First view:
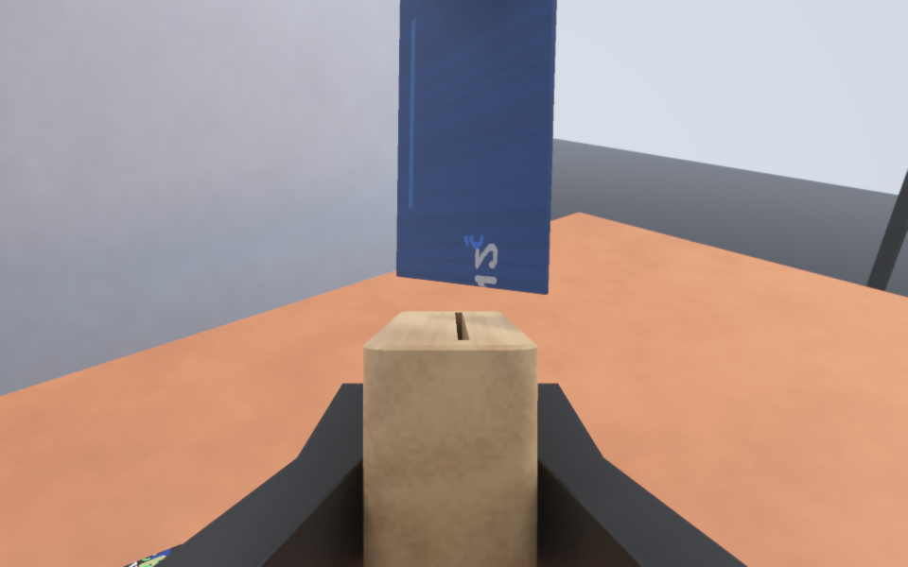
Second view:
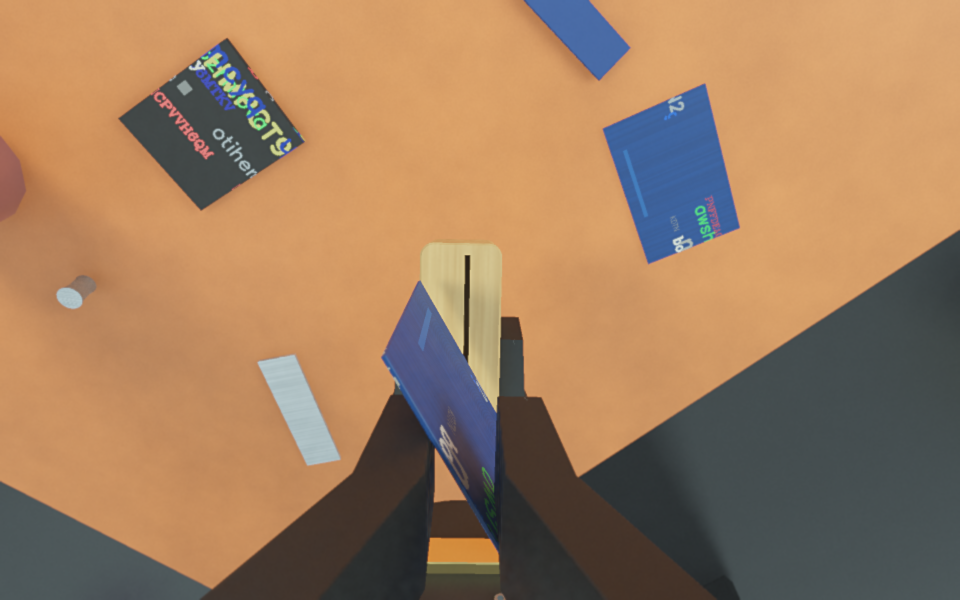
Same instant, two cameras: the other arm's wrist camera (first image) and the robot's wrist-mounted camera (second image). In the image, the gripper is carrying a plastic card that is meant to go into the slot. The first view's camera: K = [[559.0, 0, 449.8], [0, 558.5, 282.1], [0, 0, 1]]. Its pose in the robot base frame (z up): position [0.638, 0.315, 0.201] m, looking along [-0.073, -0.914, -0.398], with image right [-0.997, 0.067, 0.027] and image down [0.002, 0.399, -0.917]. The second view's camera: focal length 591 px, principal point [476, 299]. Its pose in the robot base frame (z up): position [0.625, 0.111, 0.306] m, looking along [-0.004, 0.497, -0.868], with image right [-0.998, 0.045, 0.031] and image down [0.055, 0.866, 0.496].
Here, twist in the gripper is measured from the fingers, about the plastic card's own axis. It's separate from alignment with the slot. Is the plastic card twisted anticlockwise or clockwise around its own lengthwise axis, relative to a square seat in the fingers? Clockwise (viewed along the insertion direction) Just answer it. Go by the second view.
Anticlockwise
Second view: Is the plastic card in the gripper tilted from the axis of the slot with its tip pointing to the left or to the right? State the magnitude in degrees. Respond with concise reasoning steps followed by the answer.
Tip at [462, 356]
50 mm back along its center line: [464, 416]
If it were straight, that would be at [460, 408]
The difference has a component of 4.1 px to the right
At about 4.48 px/mm, that's 4.1 / 4.48 = 0.9 mm
Its tail end leans asin(0.9 / 50) = 1° that way, so its tip points to the left
Answer: 1° left
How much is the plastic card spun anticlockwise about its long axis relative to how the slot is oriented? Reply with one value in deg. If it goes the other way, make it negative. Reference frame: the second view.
30
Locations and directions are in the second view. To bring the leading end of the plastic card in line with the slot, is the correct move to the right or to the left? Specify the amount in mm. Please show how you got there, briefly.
Tip at [462, 356], slot at [466, 341]
Gap along the axis ≈ 7.9 mm
Pushed straight in, it lands at [463, 351]
Its miss has a component of 3.1 px to the left
Scale that way ≈ 3.13 px/mm
Offset = 3.1 / 3.13 = 1.0 mm
Answer: 1.0 mm right
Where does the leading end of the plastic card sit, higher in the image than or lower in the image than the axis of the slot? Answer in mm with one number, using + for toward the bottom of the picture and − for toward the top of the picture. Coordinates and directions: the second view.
3.3
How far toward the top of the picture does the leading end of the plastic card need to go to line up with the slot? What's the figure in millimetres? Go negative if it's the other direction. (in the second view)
3.3
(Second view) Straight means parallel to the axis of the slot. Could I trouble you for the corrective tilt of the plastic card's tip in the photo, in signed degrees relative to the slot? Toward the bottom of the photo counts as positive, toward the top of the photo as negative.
+2°
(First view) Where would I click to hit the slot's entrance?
[460, 322]
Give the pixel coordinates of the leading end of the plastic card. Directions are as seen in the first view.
[456, 283]
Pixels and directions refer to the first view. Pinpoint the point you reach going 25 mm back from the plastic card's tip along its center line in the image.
[458, 153]
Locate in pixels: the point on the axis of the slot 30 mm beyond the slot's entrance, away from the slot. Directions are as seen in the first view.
[460, 172]
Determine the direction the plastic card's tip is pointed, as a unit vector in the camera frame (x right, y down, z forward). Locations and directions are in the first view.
[-0.02, 1.00, 0.06]
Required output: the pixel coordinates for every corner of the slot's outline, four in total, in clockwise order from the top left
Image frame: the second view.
[464, 256], [470, 256], [467, 422], [462, 422]
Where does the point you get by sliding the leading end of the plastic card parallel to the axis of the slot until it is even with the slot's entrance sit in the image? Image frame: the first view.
[456, 324]
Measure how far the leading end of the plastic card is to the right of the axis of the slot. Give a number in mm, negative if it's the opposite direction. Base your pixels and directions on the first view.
-0.9
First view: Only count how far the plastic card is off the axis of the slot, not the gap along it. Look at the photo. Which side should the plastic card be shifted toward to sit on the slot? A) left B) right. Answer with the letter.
B
